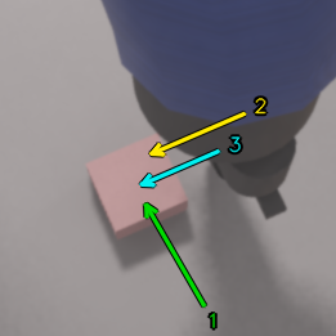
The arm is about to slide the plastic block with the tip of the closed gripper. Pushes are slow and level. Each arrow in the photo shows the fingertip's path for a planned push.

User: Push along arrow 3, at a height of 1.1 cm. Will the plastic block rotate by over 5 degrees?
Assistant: No

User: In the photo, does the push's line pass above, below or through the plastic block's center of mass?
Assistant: Through it

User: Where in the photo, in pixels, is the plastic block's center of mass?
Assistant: (137, 186)

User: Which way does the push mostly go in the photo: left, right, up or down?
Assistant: left
